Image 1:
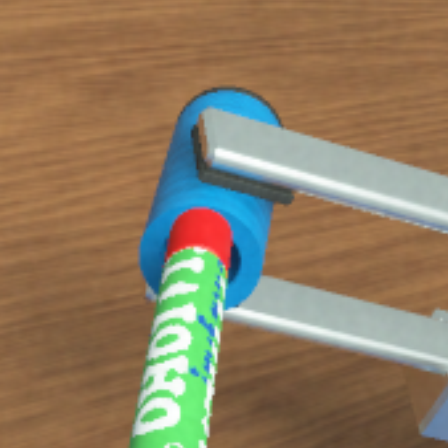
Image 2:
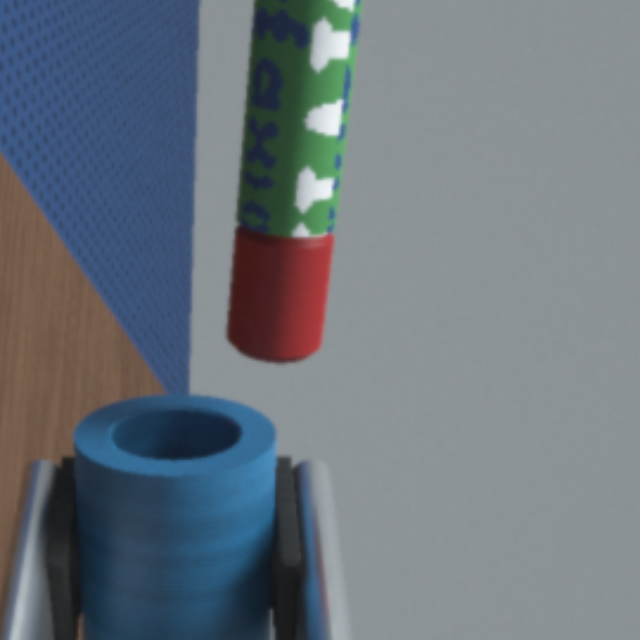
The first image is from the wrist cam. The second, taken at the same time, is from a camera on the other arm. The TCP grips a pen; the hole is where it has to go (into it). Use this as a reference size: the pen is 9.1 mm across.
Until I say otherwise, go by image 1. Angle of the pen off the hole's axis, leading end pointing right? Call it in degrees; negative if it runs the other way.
-2

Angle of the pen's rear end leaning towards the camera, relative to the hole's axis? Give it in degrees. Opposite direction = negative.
+4

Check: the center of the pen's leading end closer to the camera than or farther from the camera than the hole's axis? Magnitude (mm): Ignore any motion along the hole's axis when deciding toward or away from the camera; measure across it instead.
Closer, 9.6 mm

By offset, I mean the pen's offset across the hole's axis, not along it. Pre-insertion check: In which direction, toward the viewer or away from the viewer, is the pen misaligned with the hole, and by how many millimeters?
Toward the viewer, 9.6 mm
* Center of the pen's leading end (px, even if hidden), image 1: (201, 233)
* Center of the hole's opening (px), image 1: (200, 261)
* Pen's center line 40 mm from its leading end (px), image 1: (176, 392)
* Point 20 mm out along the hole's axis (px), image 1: (181, 337)
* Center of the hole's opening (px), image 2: (175, 431)
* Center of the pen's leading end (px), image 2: (272, 349)
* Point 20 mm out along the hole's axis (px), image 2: (173, 227)
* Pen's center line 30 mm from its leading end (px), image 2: (305, 22)
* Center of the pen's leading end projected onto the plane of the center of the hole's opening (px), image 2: (271, 421)
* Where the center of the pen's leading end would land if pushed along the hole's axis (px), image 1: (208, 206)
